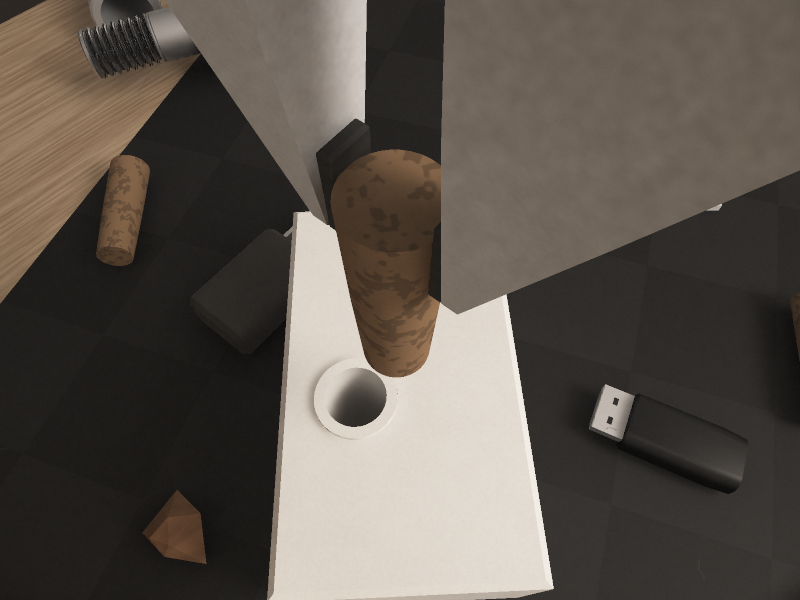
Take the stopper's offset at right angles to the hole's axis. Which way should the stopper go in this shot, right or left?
It should go left.
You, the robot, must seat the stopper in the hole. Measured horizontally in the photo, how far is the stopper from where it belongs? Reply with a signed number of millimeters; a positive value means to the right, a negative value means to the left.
+9.5 mm
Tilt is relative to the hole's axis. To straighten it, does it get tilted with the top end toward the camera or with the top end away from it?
Top away
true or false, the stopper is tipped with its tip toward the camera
false
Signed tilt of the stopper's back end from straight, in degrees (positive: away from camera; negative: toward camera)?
-3°
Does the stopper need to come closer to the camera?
No.
